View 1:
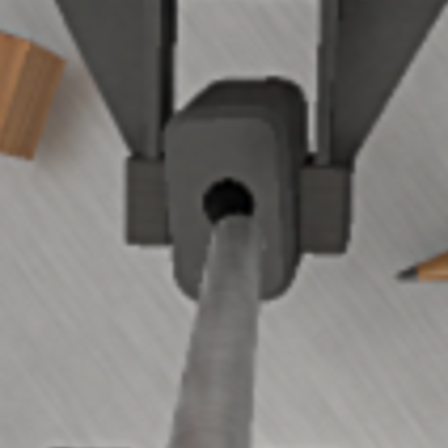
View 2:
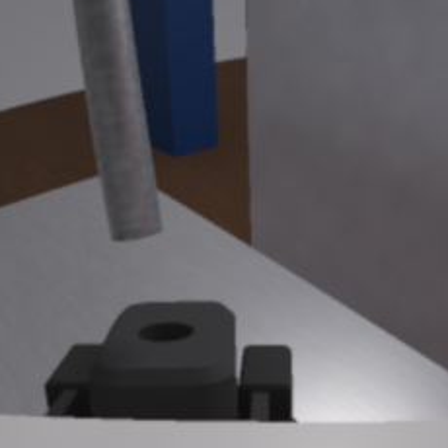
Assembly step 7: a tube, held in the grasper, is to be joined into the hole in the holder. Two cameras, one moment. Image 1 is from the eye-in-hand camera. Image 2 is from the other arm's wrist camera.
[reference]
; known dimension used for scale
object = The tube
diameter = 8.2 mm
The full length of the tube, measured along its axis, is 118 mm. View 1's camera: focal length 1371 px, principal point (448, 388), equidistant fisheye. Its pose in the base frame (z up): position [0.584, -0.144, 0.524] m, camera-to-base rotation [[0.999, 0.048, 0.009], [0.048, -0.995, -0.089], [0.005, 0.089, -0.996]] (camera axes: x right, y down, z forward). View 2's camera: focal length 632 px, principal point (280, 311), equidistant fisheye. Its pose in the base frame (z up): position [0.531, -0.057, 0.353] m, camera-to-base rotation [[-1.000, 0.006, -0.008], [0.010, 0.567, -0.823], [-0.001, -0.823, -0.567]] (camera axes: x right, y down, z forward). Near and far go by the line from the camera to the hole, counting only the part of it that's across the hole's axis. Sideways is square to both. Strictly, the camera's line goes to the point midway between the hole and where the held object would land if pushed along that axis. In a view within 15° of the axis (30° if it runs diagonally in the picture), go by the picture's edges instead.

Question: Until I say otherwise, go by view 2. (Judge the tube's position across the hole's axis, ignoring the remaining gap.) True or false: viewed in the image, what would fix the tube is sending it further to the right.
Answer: True
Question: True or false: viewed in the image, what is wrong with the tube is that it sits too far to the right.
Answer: False
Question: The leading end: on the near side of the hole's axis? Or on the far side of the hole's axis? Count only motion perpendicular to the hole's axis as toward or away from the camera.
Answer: far side
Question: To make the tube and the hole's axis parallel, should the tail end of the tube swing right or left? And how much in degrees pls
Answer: right, 7°
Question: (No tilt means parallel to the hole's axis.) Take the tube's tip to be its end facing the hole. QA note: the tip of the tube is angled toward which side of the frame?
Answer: Right
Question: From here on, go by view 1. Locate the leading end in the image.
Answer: (237, 239)
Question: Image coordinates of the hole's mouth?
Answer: (228, 204)
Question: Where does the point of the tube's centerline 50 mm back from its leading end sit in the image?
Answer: (224, 337)
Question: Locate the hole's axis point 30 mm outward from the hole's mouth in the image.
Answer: (195, 254)
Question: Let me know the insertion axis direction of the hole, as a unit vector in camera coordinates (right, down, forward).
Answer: [0.01, -0.37, 0.93]
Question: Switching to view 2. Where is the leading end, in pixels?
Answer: (137, 234)
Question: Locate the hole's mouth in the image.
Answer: (165, 331)
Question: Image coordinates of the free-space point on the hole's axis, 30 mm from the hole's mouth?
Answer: (156, 135)
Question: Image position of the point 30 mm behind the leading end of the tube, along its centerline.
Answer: (105, 38)
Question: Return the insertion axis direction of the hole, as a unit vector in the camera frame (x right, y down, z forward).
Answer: [0.00, 0.95, 0.31]
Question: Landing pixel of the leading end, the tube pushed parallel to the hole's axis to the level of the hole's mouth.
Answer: (143, 328)
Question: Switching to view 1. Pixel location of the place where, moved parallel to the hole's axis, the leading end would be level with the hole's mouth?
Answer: (251, 215)
